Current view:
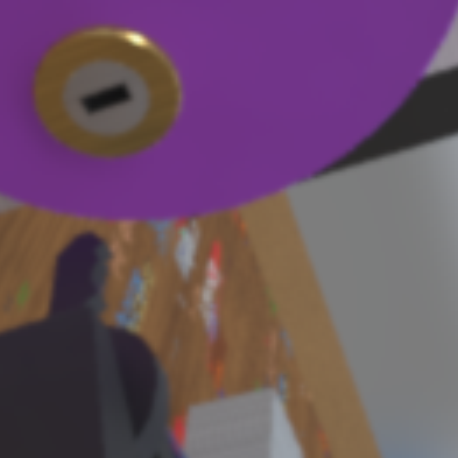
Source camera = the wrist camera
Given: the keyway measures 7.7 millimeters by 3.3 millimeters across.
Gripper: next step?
It's lined up and straight, so push it straight in.

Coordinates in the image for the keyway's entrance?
[106, 98]

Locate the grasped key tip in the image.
[88, 240]

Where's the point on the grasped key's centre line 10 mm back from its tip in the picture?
[81, 292]

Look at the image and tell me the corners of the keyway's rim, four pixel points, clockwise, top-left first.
[78, 98], [124, 81], [133, 99], [88, 115]

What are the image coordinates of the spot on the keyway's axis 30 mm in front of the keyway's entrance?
[89, 222]

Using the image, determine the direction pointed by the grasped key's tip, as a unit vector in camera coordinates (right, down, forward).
[0.08, -0.69, 0.72]

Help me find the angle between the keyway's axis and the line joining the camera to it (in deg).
33°

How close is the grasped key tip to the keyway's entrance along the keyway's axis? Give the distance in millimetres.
34 mm

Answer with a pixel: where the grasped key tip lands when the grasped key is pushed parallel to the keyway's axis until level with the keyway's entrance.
[106, 97]
